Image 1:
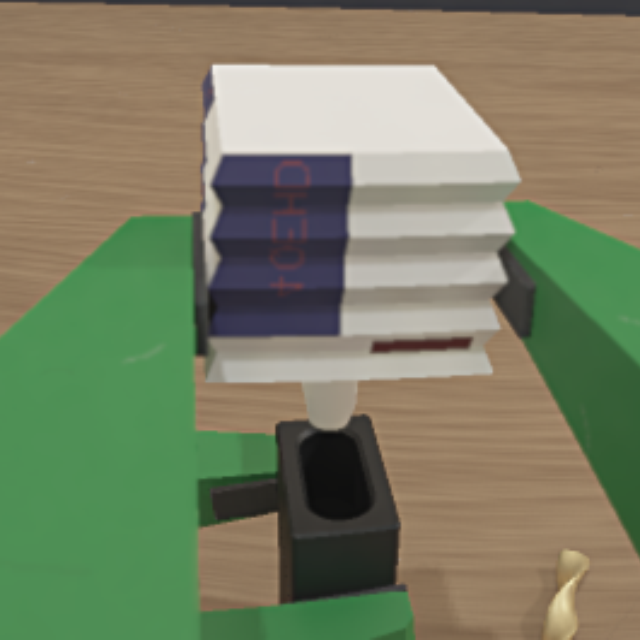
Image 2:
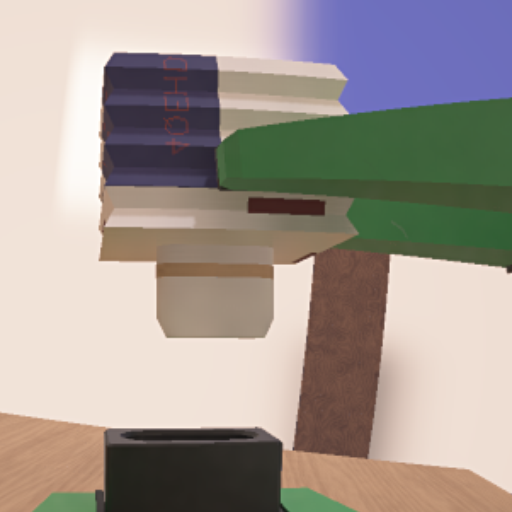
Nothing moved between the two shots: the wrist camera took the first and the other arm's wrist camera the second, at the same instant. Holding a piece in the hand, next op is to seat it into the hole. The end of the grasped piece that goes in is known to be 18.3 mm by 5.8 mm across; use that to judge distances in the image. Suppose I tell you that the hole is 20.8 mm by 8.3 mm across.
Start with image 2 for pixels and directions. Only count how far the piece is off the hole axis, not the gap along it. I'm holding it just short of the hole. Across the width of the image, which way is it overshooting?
To the right.
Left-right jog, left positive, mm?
3.7 mm
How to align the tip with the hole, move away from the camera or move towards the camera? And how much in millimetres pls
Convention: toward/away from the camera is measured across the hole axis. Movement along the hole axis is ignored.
1.3 mm away
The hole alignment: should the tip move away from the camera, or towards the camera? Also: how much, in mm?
1.3 mm away
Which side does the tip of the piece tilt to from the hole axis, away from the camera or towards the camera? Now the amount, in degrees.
4 degrees towards
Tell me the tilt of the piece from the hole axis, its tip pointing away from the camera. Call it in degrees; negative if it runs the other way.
-4
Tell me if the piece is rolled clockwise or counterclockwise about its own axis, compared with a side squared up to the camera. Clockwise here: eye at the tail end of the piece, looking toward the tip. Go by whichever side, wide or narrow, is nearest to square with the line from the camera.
counterclockwise
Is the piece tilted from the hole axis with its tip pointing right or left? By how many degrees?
0 degrees
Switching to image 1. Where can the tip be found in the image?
(323, 395)
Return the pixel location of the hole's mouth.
(333, 470)
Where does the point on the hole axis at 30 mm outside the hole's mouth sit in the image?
(334, 281)
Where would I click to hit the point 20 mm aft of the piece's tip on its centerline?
(334, 256)
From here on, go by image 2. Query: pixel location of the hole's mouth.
(190, 435)
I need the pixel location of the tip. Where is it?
(215, 337)
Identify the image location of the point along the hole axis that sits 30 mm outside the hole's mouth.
(191, 241)
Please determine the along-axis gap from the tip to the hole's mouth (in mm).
15.2
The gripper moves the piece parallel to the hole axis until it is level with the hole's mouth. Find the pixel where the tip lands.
(214, 436)
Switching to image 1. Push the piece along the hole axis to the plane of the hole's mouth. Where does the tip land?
(323, 486)
